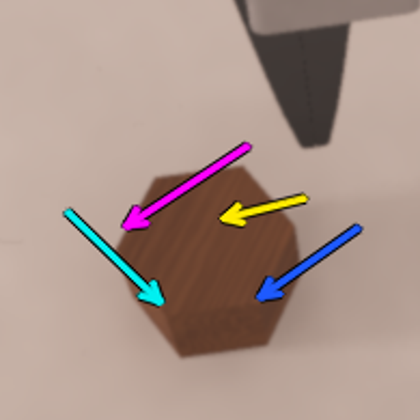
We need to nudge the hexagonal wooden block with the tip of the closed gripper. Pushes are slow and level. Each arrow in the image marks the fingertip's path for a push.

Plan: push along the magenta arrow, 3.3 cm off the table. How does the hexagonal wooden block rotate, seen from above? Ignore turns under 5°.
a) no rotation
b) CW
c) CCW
c
